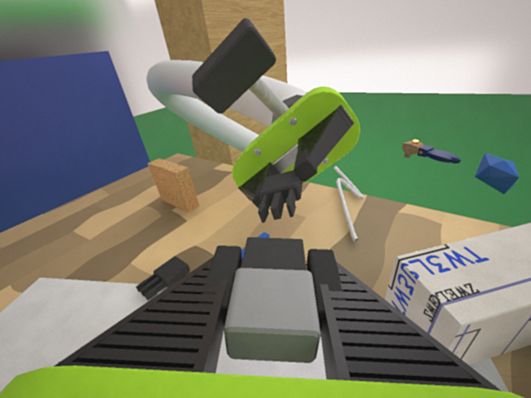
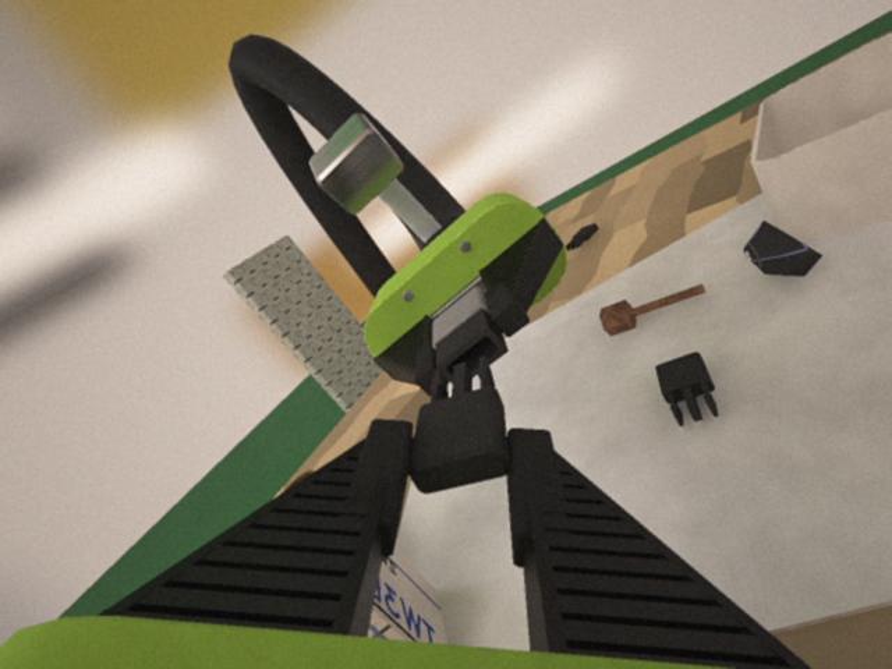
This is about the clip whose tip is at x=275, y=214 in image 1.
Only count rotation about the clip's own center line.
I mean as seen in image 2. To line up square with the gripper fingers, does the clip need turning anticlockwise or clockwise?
Clockwise
